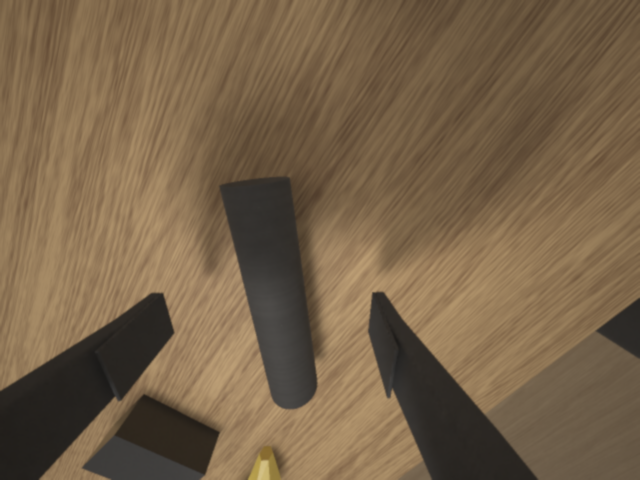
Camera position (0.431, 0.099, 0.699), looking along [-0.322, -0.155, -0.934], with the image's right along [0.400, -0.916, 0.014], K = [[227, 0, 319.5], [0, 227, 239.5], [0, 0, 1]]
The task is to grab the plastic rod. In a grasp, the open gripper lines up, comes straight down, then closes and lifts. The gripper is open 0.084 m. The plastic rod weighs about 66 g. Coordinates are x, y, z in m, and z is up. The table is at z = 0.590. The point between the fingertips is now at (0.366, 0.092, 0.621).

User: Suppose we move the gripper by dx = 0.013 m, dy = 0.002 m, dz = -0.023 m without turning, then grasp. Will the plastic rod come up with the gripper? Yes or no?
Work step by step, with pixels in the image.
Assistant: Open fingertips: (197, 261) and (367, 261)
Their height above the table: 0.008 m
Way in: clear.
The fingers overlap it by 0.020 m from their tips.
Width at the pads: 0.028 m
Once gripped, the pads press on it head-on.
Weight: about 66 g
Center of mass: (278, 301), 0.019 m horizontally from the middle of where it's gripped
The pads can hold that.
Answer: Yes
